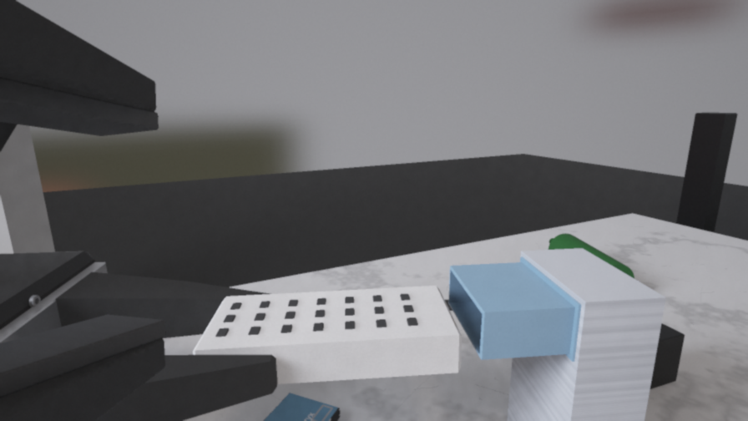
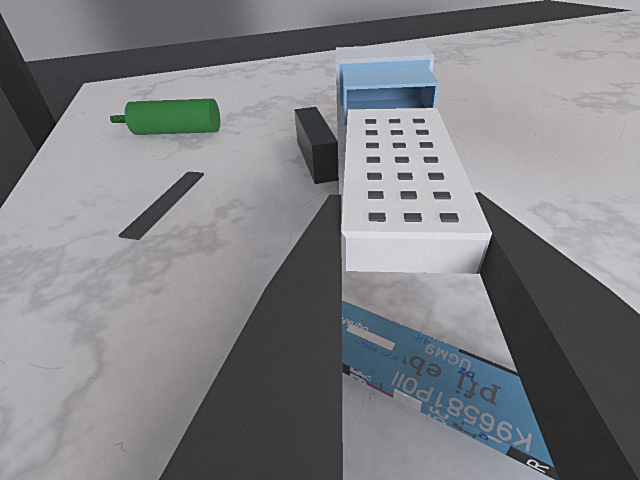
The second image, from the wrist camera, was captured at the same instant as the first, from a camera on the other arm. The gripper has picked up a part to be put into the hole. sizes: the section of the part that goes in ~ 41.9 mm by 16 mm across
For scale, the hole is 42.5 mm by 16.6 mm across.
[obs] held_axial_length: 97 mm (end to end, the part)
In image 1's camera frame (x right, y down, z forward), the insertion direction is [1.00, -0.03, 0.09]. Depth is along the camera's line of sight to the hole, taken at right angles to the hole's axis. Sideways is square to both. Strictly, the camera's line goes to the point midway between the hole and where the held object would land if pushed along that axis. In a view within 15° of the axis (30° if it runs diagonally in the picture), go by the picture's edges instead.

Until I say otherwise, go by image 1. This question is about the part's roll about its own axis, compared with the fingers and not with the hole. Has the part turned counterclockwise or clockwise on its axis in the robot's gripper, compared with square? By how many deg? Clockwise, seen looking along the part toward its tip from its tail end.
0°

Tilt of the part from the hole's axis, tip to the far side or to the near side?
Near side

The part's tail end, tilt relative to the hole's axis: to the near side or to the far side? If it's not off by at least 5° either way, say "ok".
ok

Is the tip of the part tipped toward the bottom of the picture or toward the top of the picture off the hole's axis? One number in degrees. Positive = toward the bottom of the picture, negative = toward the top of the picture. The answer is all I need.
0

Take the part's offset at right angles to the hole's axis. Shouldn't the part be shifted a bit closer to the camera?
Yes

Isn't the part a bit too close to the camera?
No
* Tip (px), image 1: (449, 324)
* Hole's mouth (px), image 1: (463, 307)
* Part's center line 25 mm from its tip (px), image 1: (389, 327)
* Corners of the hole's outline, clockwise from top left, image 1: (450, 269), (482, 314), (479, 354), (449, 302)
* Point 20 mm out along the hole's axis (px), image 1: (415, 310)
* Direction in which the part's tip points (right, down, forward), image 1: [1.00, -0.04, 0.05]
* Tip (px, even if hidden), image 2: (390, 123)
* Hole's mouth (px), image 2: (389, 105)
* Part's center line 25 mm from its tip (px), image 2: (394, 146)
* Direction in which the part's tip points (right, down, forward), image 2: [0.08, -0.64, 0.77]
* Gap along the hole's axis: 6 mm
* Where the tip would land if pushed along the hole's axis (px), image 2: (389, 119)
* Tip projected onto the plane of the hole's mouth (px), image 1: (462, 323)

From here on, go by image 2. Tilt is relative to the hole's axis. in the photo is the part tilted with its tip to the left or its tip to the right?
right

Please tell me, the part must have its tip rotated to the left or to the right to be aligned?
To the left.
